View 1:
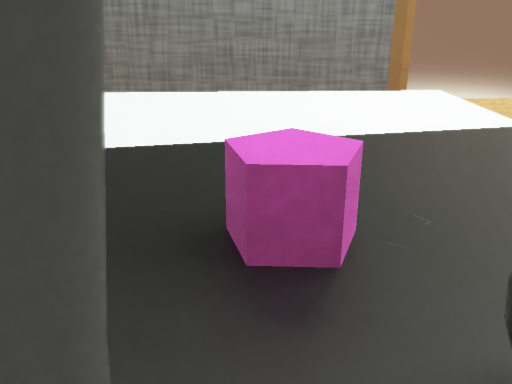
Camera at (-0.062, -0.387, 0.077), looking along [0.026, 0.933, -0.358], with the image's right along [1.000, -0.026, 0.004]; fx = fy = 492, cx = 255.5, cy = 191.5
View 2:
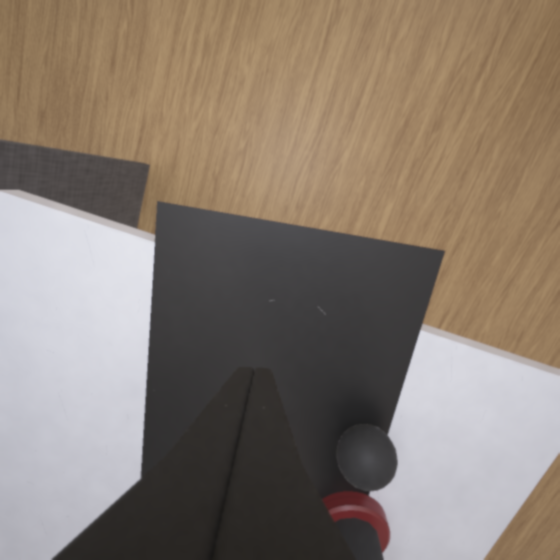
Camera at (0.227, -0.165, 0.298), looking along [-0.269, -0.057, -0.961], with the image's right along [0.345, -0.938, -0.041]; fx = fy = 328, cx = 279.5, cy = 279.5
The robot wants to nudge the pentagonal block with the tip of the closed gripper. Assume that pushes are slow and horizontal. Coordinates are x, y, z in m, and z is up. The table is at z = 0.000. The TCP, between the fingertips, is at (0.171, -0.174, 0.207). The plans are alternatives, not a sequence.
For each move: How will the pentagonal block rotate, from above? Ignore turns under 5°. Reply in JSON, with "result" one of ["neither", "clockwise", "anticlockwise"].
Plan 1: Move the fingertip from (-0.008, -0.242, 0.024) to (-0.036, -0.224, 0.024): {"result": "anticlockwise"}
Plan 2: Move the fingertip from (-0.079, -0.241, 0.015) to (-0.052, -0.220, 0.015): {"result": "clockwise"}
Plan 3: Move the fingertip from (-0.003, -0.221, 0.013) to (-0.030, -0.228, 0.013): {"result": "neither"}
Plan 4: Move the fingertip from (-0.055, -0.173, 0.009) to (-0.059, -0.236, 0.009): {"result": "anticlockwise"}
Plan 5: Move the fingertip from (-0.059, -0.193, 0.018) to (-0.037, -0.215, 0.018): {"result": "clockwise"}
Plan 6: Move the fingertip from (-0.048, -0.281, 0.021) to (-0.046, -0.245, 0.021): {"result": "neither"}
